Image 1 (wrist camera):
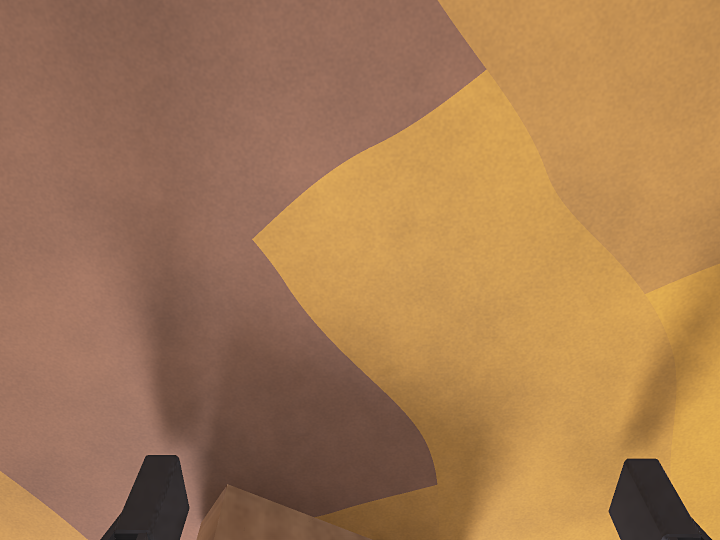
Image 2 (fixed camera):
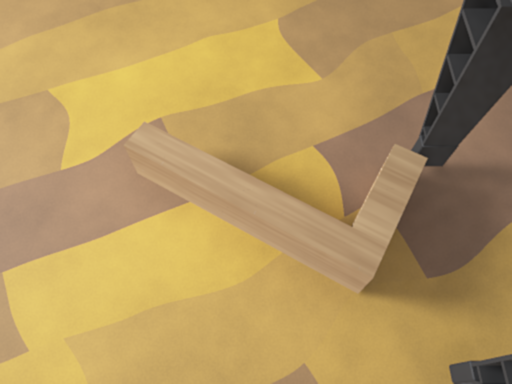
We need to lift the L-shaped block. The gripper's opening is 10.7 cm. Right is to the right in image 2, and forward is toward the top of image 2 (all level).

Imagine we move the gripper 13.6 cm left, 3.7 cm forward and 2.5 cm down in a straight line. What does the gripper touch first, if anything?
The table
